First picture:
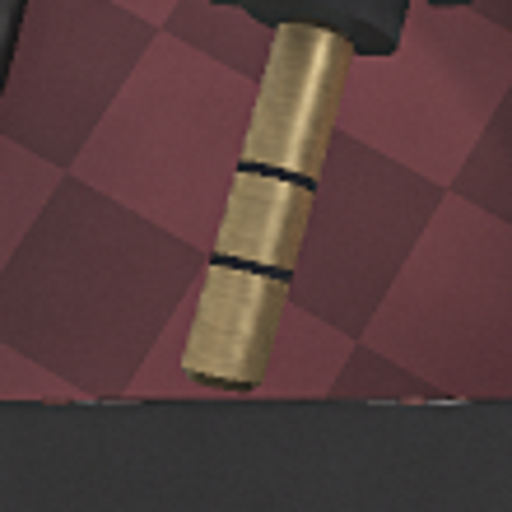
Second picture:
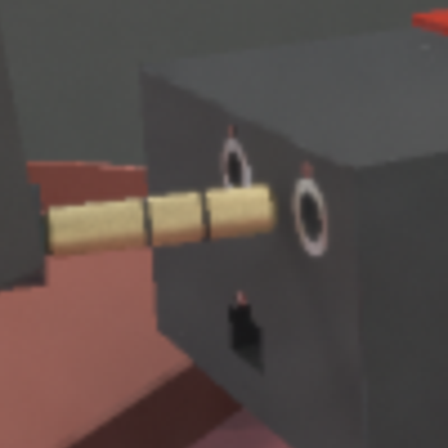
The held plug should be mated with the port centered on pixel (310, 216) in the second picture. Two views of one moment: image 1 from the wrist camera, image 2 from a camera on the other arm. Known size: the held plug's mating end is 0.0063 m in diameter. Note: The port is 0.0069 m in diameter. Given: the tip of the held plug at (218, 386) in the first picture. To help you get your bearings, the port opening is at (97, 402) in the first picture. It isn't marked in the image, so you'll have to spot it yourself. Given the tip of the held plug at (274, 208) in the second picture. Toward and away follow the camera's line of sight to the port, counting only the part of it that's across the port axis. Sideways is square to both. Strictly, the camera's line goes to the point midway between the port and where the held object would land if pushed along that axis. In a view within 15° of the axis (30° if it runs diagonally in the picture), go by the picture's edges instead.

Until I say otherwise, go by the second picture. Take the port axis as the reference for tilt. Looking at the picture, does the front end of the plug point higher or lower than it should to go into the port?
lower
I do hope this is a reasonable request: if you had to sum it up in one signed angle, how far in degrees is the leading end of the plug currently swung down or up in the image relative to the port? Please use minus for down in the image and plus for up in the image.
-4°
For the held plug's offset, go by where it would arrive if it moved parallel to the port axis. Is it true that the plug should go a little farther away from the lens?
No
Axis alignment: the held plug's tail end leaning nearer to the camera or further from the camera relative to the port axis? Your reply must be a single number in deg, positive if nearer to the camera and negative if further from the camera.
-12
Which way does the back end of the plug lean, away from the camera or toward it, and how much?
Away from the camera, 12 degrees.
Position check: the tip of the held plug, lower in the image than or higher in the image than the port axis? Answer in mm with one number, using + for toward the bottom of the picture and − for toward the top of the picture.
-2.1
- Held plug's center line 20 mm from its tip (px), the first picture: (287, 142)
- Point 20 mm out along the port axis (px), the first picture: (116, 149)
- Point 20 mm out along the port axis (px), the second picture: (163, 245)
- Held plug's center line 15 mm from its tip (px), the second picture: (161, 220)
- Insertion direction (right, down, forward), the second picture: [0.86, -0.11, 0.51]
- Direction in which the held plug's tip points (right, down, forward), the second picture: [0.95, -0.07, 0.30]
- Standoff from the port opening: 1.3 mm
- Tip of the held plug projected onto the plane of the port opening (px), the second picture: (282, 206)
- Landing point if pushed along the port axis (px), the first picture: (217, 402)
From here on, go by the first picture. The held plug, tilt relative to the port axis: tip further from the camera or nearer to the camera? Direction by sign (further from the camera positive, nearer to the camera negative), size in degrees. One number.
+5
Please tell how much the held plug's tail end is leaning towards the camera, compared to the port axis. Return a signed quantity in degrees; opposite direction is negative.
+5
